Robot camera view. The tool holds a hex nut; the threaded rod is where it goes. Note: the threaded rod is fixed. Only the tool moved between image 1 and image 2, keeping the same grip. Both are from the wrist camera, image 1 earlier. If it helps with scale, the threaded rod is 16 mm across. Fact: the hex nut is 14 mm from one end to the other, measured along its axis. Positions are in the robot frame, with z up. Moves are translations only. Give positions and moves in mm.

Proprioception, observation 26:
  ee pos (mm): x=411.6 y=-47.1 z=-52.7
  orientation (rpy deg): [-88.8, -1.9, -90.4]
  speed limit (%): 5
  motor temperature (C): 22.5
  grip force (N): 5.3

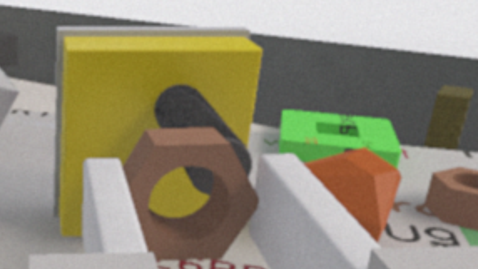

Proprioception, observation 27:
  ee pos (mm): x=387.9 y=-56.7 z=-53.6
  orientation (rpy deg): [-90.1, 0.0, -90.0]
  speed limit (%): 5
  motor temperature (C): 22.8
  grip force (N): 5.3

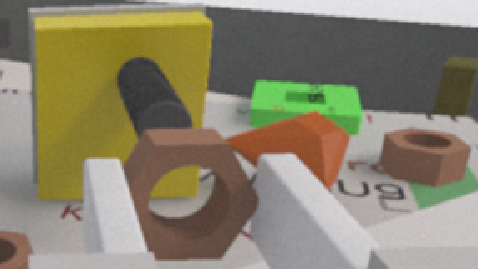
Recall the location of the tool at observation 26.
x=411.6 y=-47.1 z=-52.7
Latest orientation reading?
[-90.1, 0.0, -90.0]
